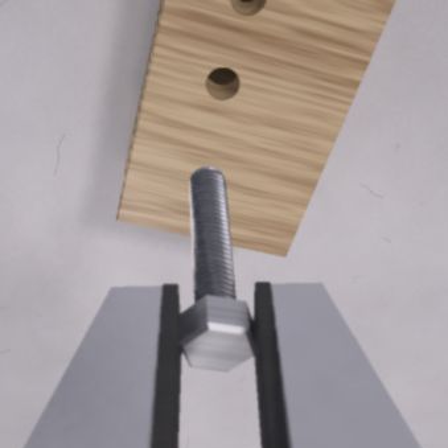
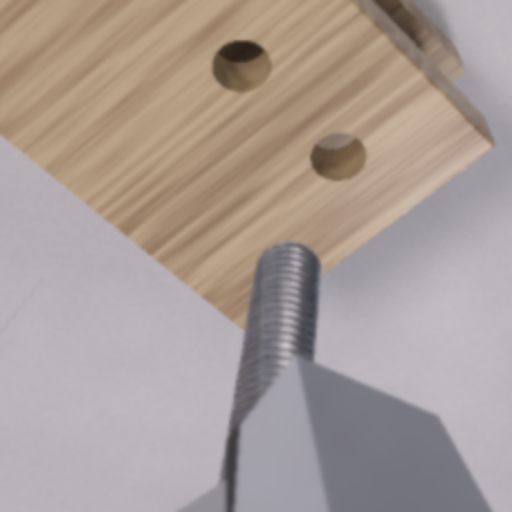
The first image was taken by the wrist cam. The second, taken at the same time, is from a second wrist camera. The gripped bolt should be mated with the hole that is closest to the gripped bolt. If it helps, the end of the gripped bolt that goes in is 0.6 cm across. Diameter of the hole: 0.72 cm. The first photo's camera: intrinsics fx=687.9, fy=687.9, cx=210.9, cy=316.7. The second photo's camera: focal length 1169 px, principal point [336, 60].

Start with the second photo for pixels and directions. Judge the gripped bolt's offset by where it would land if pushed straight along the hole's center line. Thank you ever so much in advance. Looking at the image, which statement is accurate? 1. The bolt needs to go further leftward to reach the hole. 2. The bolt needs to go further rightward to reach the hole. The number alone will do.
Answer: 1

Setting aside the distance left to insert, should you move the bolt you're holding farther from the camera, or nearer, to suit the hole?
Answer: Farther

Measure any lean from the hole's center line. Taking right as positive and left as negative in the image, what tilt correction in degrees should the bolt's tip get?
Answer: -7°

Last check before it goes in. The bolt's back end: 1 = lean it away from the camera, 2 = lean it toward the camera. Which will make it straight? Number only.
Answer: 1
